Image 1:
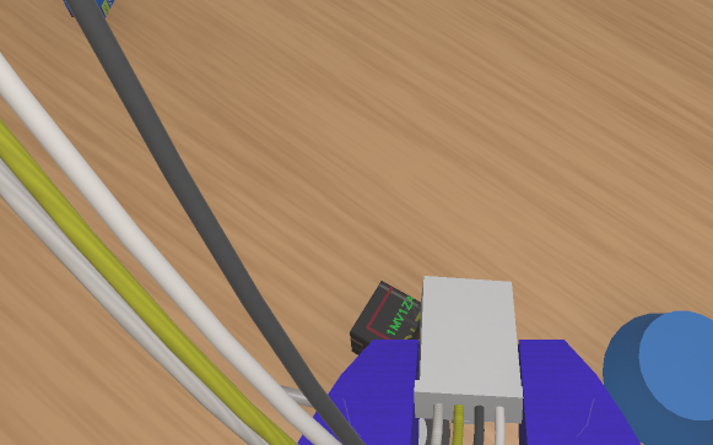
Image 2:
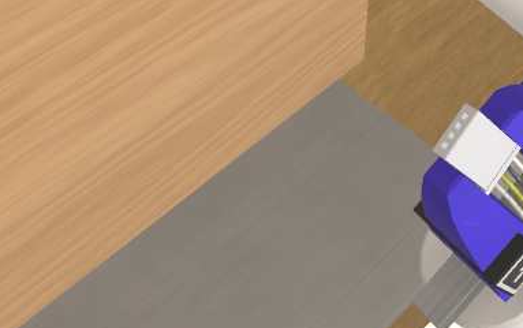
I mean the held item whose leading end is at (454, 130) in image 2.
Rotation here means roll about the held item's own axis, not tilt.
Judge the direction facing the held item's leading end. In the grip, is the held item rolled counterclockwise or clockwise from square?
counterclockwise
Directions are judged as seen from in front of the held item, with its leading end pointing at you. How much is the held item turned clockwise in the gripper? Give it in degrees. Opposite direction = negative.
-6.6
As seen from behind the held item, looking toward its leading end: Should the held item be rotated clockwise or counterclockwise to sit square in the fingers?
counterclockwise
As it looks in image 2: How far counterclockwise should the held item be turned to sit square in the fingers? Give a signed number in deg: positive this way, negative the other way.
-6.6
